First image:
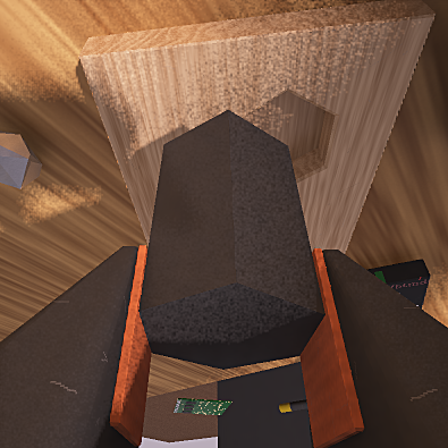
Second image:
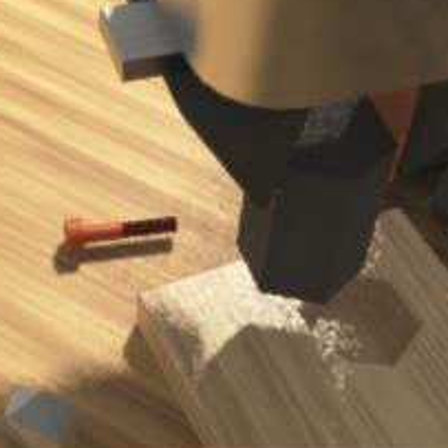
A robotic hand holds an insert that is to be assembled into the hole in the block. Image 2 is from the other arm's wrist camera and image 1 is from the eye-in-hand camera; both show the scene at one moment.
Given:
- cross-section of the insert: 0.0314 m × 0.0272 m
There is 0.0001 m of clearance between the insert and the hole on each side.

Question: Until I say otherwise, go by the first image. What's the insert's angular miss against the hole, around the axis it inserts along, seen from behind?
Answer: 6 degrees clockwise
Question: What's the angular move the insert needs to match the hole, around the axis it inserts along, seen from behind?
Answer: 6 degrees counterclockwise
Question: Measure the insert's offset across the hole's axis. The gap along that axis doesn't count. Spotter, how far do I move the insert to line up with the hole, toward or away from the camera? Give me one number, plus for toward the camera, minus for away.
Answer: -11.1 mm
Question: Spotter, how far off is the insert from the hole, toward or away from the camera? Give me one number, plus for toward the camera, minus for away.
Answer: +11.1 mm
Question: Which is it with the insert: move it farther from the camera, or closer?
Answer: Move it farther from the camera, 11.1 mm.
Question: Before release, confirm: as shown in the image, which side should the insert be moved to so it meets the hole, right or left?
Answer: Right
